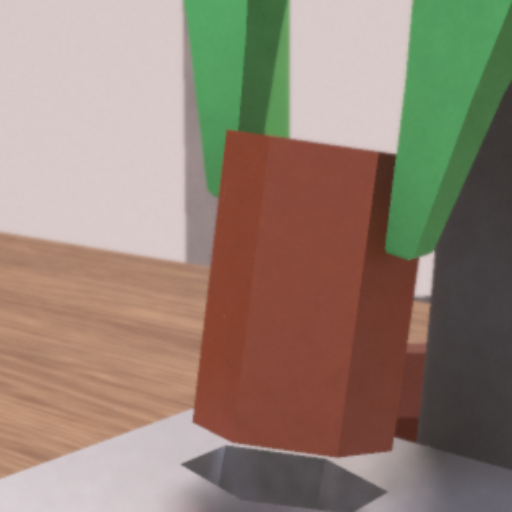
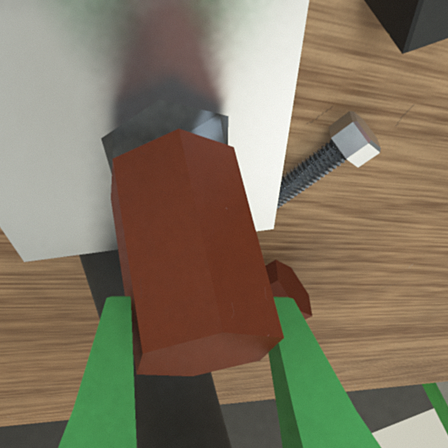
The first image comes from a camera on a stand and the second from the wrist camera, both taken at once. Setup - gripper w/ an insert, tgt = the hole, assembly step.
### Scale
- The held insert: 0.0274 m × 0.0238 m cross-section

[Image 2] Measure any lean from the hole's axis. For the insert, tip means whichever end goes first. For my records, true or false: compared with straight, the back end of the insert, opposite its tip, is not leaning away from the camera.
False

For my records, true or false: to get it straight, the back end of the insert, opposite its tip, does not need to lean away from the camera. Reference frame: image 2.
True

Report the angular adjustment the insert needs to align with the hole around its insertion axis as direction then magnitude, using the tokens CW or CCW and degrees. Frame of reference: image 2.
CCW 12

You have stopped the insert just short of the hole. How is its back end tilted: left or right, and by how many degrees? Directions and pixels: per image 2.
Right, 5°

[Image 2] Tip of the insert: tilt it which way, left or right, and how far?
5° to the right
